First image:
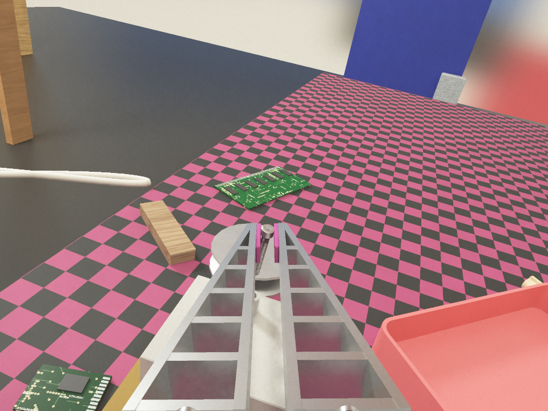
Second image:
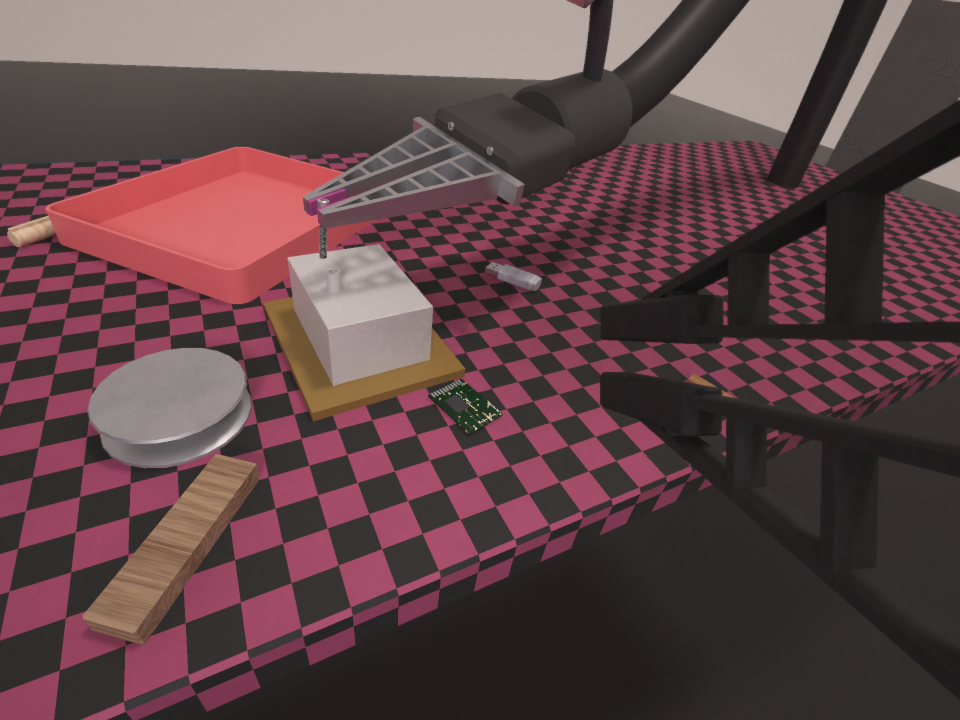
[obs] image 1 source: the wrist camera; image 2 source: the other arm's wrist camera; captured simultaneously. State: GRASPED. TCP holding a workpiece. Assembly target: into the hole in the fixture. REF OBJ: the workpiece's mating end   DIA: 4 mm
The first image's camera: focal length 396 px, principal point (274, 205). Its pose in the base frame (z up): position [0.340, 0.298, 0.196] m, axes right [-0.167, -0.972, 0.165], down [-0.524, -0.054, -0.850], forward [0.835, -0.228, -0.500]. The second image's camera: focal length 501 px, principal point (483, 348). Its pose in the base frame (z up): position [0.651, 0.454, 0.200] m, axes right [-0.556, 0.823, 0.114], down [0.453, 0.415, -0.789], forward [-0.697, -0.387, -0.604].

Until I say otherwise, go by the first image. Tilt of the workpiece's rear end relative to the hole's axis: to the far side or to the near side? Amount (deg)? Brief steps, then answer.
If it were straight, the workpiece would be seen about 50° from end-on
It's seen about 43° from end-on
Its rear end leans 50 - 43 = 7° to the near side, so its tip points to the far side
=> 7° to the near side
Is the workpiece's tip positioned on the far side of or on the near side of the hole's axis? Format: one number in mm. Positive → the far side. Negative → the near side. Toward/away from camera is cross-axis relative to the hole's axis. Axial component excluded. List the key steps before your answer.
The first image: tip at (255, 272), hole at (252, 295)
The second image: tip at (323, 257), hole at (332, 271)
Let g be the gap along the axis, d the offset away from the first image's camera, and s the offset to the right in the first image
s ≈ -0.7 mm
In the first image it looks 11.0 mm out along the axis: 0.73 g + 0.68 d = 11.0
In the second image it looks 7.3 mm out along the axis: 0.87 g - 0.22 d + 0.44 s = 7.3
Solving: g = 10.1 mm, d = 5.3 mm
=> 5.3
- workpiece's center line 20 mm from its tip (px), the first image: (263, 244)
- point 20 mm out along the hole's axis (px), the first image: (258, 264)
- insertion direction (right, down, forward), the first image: [-0.16, 0.85, 0.50]
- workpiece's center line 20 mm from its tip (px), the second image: (323, 220)
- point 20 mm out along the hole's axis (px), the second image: (330, 237)
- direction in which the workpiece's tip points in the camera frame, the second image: [-0.16, 0.86, 0.49]
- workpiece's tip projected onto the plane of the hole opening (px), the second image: (324, 274)
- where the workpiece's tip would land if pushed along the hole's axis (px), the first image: (252, 287)
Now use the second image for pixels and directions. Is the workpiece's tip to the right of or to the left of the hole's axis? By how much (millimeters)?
4.6 mm left
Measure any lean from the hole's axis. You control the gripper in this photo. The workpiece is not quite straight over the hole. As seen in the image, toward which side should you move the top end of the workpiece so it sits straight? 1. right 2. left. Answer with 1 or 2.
2
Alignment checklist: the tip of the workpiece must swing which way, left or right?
right
